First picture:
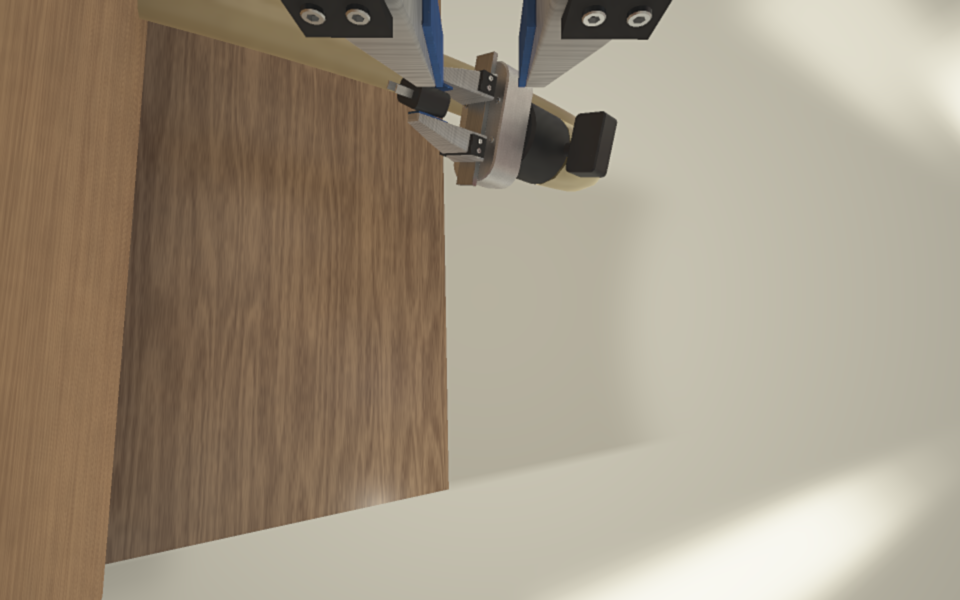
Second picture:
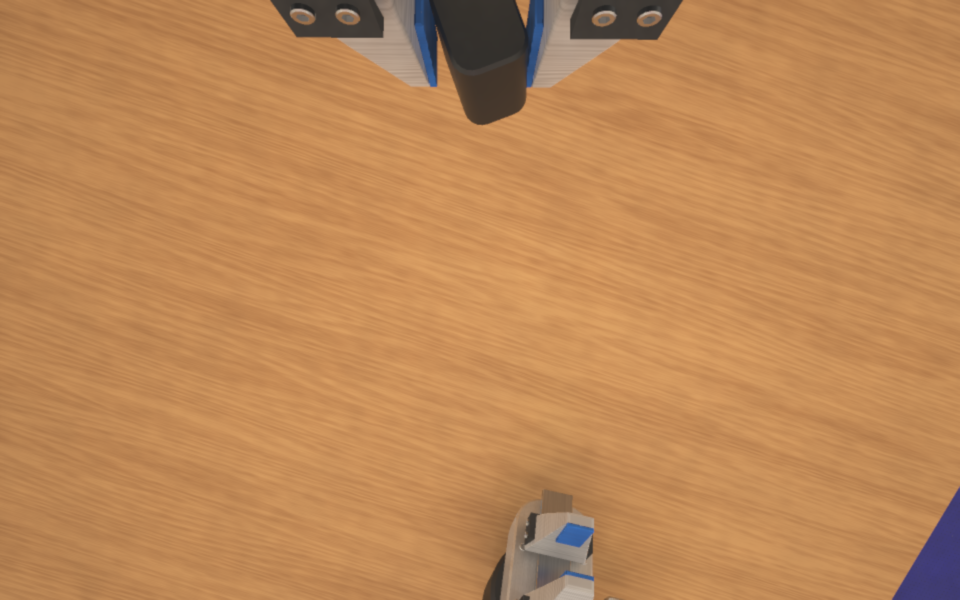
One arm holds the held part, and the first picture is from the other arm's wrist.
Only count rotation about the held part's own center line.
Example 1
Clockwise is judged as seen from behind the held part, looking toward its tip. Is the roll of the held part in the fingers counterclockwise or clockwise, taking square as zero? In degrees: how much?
19.8 degrees counterclockwise
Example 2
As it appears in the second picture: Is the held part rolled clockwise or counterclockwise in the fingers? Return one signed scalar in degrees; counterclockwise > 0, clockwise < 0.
19.8
